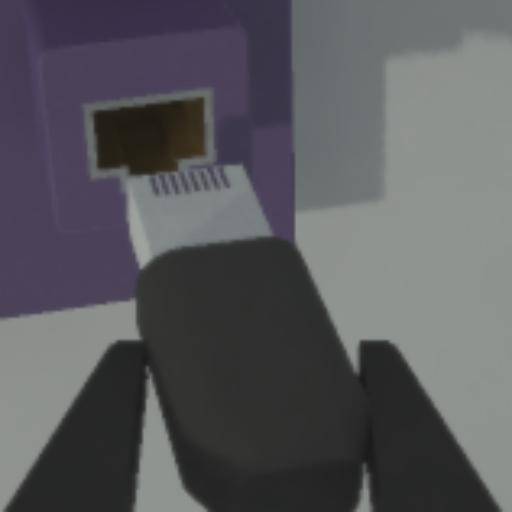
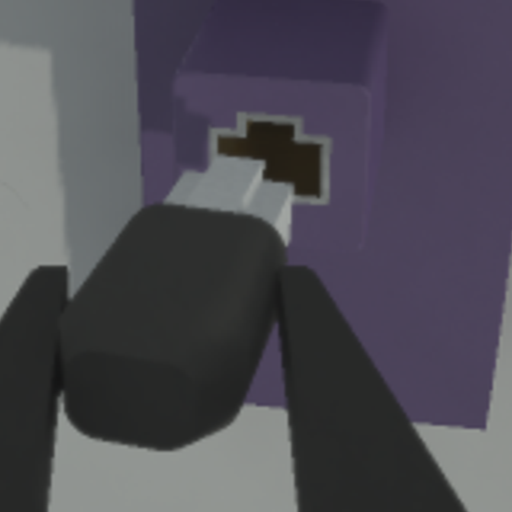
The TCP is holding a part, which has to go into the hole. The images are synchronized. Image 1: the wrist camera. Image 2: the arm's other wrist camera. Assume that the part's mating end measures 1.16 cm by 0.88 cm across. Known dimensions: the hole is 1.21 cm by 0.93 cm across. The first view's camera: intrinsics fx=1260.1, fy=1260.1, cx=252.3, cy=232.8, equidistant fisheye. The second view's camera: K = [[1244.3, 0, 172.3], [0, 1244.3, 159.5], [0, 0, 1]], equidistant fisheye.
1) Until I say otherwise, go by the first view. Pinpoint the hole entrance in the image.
(150, 133)

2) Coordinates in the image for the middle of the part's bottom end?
(184, 196)

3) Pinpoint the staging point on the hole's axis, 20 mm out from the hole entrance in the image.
(184, 218)

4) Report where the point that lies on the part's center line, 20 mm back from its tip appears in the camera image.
(231, 325)

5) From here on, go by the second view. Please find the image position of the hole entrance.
(269, 166)

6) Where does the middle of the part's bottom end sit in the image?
(237, 205)

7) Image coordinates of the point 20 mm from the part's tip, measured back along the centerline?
(193, 286)

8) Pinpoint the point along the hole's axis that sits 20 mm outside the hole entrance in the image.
(236, 261)

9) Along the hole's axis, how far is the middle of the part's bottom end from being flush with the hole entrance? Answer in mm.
12.1 mm

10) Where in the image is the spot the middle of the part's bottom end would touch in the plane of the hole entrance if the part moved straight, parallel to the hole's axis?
(257, 151)

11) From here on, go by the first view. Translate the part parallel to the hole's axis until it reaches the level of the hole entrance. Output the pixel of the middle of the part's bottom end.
(164, 147)

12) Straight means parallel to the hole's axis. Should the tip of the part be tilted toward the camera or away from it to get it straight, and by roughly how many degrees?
Away from the camera, 9°

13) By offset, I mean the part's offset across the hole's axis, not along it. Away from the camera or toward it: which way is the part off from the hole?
away
